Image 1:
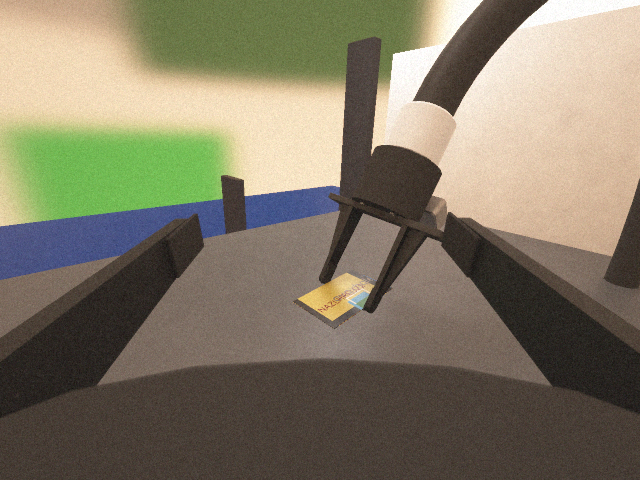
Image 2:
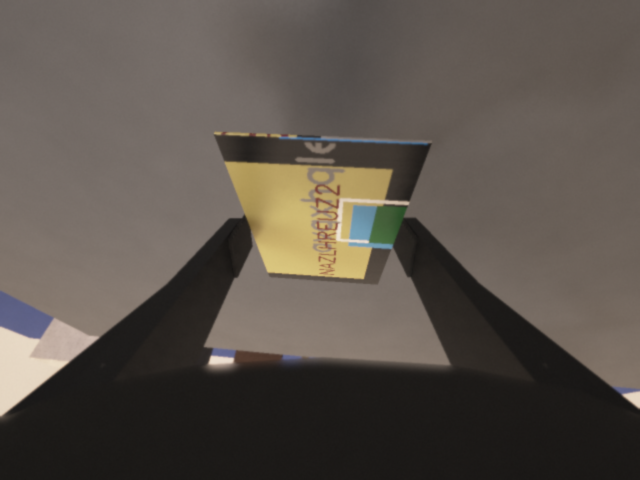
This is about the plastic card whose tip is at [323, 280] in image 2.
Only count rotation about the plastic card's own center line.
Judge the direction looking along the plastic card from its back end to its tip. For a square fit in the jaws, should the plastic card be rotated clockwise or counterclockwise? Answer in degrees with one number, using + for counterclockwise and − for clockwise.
5
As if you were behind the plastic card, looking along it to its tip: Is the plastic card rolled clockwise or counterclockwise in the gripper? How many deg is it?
clockwise, 5°
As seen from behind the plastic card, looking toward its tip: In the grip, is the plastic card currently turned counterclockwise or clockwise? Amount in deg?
clockwise, 5°
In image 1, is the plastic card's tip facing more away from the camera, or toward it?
toward
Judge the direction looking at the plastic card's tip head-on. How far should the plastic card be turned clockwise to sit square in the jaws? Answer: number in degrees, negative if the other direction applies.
5
